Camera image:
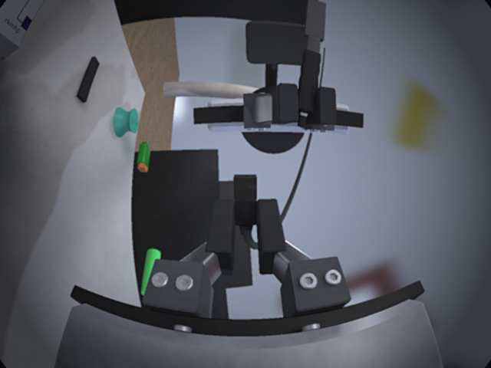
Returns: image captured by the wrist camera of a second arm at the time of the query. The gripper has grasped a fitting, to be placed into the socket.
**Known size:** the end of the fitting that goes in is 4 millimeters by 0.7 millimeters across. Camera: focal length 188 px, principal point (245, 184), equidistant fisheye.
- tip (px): (301, 127)
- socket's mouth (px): (245, 176)
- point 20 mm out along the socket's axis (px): (244, 131)
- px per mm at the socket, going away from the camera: 0.6
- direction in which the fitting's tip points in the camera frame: [-0.17, 0.95, 0.24]
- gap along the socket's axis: 22.6 mm
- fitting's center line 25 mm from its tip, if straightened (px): (299, 77)
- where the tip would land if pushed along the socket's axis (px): (300, 172)
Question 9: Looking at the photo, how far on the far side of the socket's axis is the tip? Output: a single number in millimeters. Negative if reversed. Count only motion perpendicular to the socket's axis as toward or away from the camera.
+9.6
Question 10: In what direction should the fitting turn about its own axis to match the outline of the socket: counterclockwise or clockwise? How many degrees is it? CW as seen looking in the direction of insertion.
Hard to tell from this view: probably between 51° clockwise and 7° counterclockwise. A closer look or another angle would help.
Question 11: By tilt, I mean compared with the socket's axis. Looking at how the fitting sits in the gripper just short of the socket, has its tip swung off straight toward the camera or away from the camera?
Its tip has swung 3° toward the camera.
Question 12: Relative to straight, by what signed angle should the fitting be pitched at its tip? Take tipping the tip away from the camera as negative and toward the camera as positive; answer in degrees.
-3°
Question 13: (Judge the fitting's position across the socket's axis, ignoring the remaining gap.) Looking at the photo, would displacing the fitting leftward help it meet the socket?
Yes
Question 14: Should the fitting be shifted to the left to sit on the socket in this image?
Yes
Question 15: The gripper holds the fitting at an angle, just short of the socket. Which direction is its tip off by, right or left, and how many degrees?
Left, 11 degrees
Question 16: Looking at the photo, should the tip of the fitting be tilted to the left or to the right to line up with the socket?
To the right.
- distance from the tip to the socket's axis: 27.9 mm
